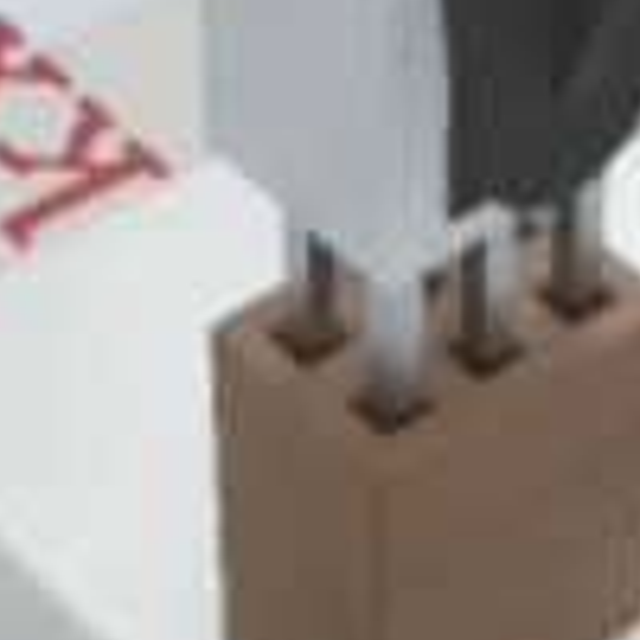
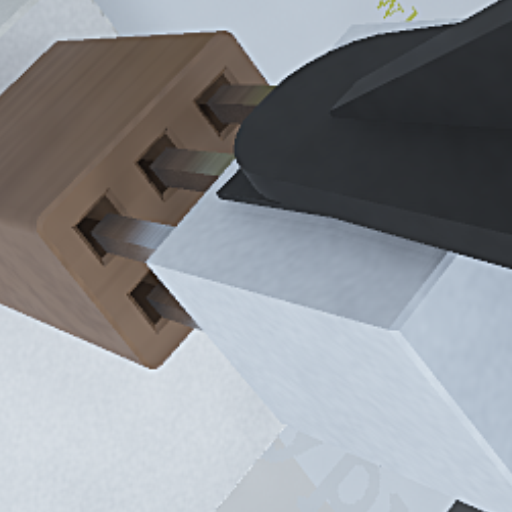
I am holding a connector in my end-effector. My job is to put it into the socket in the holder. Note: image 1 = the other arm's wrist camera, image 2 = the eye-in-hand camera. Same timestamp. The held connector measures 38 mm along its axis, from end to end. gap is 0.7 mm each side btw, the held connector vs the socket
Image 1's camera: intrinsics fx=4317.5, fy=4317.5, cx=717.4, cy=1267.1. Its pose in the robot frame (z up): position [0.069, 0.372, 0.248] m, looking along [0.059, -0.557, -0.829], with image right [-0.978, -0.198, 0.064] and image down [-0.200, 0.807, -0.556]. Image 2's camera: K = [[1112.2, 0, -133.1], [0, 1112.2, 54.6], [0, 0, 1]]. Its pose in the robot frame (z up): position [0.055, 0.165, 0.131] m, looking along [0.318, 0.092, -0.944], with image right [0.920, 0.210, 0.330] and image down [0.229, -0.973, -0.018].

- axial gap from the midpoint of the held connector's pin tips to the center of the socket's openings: 0.1 mm

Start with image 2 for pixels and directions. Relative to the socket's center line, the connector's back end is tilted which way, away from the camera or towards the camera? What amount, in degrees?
0°
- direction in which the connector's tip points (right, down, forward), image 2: [-0.33, 0.02, 0.94]
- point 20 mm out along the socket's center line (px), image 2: (363, 226)
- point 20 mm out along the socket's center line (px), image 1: (446, 73)
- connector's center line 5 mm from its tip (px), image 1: (445, 253)
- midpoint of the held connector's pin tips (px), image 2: (192, 199)
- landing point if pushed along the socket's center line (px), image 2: (191, 199)

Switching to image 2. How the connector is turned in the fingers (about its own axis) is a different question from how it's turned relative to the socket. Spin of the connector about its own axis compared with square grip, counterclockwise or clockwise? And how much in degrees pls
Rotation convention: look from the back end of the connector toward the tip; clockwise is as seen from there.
counterclockwise, 3°
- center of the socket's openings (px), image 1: (442, 313)
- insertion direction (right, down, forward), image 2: [-0.33, 0.02, 0.94]
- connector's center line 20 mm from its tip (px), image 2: (363, 228)
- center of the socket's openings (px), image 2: (192, 197)

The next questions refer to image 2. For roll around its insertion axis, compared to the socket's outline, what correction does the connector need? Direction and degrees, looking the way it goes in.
Clockwise 2°
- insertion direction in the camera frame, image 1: [-0.06, 0.56, 0.83]
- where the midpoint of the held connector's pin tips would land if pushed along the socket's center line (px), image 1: (444, 312)
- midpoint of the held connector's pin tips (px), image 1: (444, 310)
